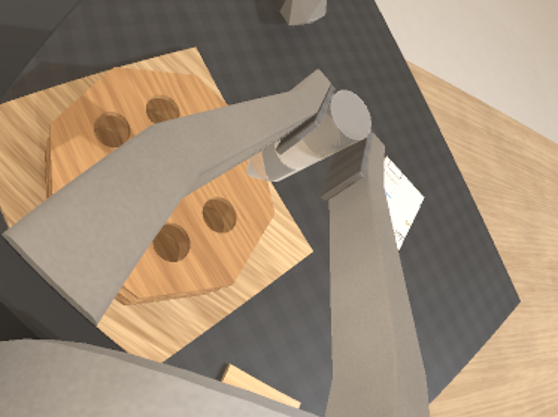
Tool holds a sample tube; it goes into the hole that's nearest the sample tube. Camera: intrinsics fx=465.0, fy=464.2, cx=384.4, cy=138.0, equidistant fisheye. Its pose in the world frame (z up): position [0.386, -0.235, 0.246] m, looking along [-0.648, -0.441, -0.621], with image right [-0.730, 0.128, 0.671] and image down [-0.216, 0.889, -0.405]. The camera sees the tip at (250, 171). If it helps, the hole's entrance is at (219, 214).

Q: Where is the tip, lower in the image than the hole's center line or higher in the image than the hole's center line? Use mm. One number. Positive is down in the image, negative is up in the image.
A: -6.2

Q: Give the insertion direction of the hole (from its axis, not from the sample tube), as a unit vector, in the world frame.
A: [0.00, 0.00, -1.00]

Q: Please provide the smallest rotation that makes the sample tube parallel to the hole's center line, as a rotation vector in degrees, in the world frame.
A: [4, 2, 0]

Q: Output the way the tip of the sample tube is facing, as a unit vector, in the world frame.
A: [0.04, -0.07, -1.00]

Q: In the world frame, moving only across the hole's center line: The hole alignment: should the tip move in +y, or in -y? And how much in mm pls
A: +y, 6.9 mm

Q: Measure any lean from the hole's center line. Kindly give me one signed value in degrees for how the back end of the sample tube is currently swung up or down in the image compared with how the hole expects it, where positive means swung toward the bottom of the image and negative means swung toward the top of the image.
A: +3.6°

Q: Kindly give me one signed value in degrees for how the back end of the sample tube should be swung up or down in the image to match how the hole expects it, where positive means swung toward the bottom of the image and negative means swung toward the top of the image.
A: -3.6°

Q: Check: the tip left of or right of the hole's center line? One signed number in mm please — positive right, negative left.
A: -4.5

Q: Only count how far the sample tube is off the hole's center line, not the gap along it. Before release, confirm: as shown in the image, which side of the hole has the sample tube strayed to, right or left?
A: Left
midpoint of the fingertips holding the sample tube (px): (335, 121)
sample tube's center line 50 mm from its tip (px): (322, 131)
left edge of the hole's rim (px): (202, 209)
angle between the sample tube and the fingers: 67.9°
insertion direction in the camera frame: [-0.67, 0.40, 0.62]
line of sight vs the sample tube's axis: 34.6°
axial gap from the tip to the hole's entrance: 40.6 mm
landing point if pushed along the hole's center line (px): (213, 200)
